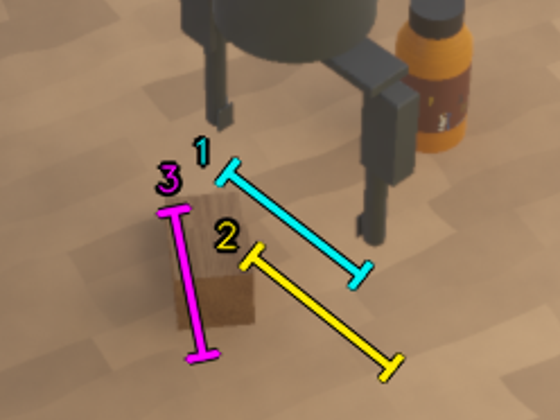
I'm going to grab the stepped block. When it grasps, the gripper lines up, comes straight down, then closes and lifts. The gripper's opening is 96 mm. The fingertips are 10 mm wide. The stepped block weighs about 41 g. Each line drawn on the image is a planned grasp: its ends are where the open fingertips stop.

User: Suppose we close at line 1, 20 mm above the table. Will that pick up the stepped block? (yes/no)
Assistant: no
